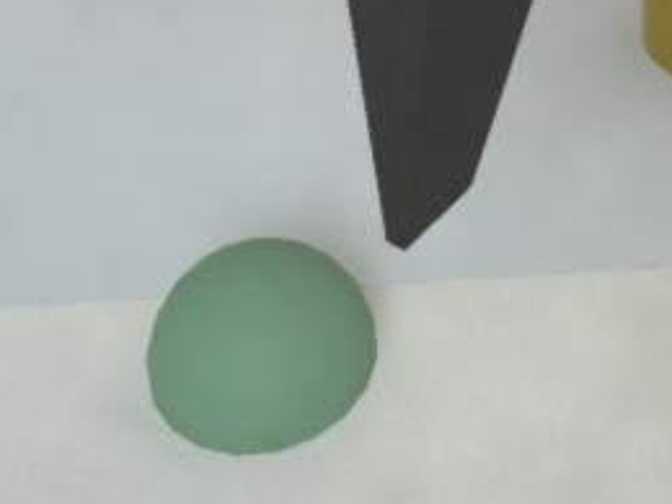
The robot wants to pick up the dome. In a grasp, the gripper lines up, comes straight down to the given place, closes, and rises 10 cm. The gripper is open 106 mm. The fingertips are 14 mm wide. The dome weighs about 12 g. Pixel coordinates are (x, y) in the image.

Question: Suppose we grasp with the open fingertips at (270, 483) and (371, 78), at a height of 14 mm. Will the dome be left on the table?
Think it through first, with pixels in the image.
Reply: Way in: clear.
The fingers overlap it by 7 mm from their tips.
They meet a corner or a slope.
That's too steep for friction to hold.
Answer: Yes.
